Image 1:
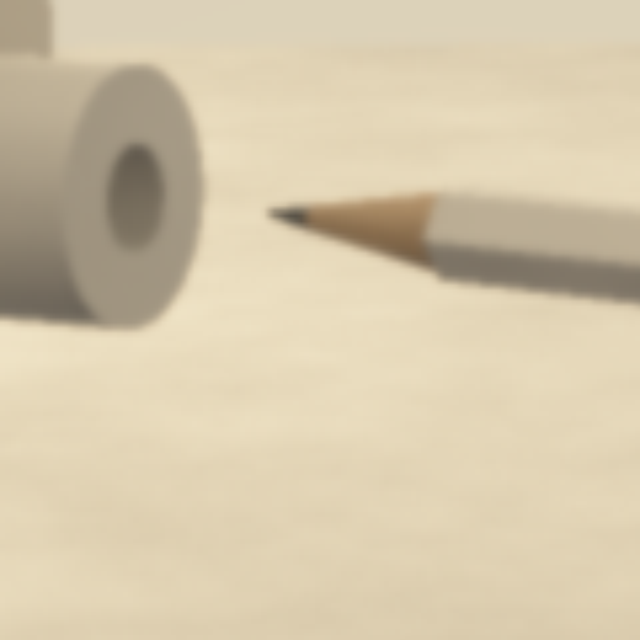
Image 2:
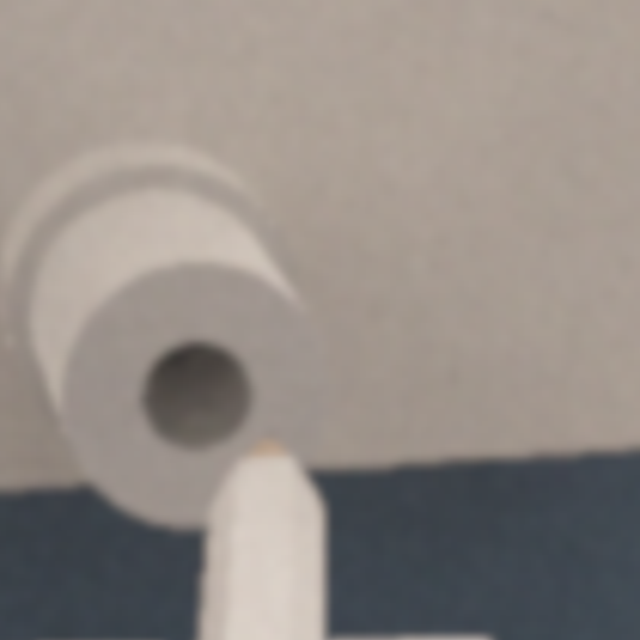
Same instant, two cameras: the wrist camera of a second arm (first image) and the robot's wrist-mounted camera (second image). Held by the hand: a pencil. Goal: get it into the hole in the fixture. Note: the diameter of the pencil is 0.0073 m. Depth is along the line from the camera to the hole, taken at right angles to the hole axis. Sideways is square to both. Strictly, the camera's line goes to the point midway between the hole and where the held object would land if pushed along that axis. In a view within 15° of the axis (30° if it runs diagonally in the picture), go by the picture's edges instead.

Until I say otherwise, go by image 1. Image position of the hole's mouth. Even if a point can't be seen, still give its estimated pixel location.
[136, 198]
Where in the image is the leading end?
[270, 213]
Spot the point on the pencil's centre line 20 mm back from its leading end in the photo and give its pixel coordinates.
[493, 238]
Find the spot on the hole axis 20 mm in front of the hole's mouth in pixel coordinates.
[374, 215]
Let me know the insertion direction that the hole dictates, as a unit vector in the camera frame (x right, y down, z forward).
[-0.89, -0.13, 0.43]
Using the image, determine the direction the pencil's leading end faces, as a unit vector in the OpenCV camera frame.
[-0.82, -0.17, 0.55]
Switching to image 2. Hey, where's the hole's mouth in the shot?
[197, 396]
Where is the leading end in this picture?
[268, 439]
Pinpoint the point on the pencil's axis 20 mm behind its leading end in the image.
[265, 519]
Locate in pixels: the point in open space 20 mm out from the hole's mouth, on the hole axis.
[233, 468]
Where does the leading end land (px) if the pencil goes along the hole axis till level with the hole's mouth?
[250, 407]
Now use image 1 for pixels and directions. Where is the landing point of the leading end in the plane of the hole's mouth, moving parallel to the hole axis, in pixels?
[164, 205]
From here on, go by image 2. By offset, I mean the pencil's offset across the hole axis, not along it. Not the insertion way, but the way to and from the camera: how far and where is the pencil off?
3 mm too far from the camera
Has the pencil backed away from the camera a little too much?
Yes
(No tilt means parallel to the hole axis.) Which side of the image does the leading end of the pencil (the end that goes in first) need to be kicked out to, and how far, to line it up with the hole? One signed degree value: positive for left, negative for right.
8°
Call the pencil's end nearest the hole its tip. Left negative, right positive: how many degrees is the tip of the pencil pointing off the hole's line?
8°
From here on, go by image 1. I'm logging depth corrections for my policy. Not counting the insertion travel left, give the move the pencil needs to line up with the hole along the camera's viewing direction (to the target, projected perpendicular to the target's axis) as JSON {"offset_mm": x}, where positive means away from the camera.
{"offset_mm": -4}
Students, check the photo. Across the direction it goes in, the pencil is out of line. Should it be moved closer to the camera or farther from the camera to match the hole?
Closer
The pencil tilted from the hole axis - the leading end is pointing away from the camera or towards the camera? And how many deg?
9 degrees away
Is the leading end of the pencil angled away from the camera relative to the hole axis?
Yes
